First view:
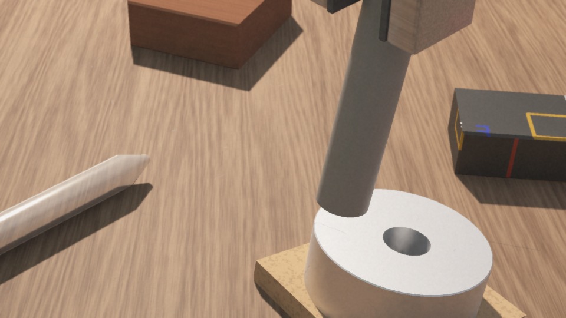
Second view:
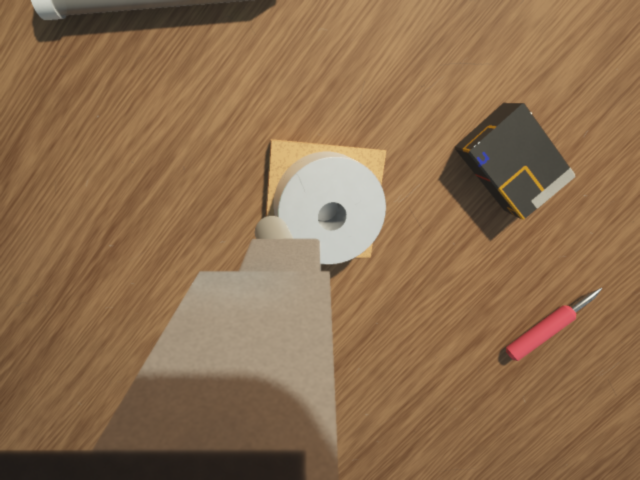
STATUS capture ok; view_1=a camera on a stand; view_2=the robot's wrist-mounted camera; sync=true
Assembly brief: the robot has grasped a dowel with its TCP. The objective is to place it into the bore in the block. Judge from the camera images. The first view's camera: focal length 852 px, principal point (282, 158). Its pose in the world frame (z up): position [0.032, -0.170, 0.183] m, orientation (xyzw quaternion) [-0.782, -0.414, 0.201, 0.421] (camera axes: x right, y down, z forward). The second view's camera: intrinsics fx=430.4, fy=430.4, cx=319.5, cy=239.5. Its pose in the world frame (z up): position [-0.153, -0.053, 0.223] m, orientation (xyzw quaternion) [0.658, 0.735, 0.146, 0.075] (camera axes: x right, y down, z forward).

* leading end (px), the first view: (342, 201)
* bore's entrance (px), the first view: (406, 241)
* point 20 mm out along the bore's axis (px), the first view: (421, 183)
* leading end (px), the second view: (271, 231)
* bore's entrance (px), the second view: (332, 216)
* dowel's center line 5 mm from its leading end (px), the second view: (273, 235)
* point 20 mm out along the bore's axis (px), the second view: (343, 228)
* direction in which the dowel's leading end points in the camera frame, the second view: [-0.23, -0.35, 0.91]
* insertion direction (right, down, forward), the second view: [-0.21, -0.32, 0.92]
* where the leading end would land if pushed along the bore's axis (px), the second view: (265, 216)
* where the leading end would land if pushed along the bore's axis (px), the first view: (326, 273)
